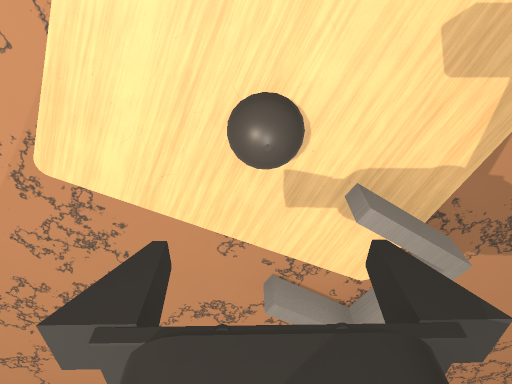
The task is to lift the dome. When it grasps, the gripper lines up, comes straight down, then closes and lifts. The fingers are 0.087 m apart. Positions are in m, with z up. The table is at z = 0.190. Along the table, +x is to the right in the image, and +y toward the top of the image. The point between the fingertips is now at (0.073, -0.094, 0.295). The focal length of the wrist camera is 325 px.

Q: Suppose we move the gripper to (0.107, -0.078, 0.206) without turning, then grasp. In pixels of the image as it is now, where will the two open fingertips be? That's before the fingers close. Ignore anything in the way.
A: (247, 135) and (382, 136)

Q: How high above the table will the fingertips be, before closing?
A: 0.016 m

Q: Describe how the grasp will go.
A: A finger hits the dome on the way in.
